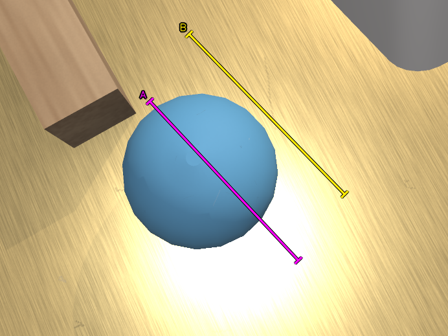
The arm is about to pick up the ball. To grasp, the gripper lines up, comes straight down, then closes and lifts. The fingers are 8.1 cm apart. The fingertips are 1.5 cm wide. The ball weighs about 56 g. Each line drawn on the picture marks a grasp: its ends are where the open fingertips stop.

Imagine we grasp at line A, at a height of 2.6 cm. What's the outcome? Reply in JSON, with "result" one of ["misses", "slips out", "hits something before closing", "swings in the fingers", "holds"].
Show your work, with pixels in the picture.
Open fingertips: (149, 101) and (298, 260)
Way in: clear.
The fingers overlap it by 3.0 cm from their tips.
Width at the pads: 5.5 cm
Once gripped, the pads press on it head-on.
Weight: about 56 g
Center of mass: (200, 171), 0.4 cm horizontally from the middle of where it's gripped
The pads can hold that.
Answer: {"result": "holds"}
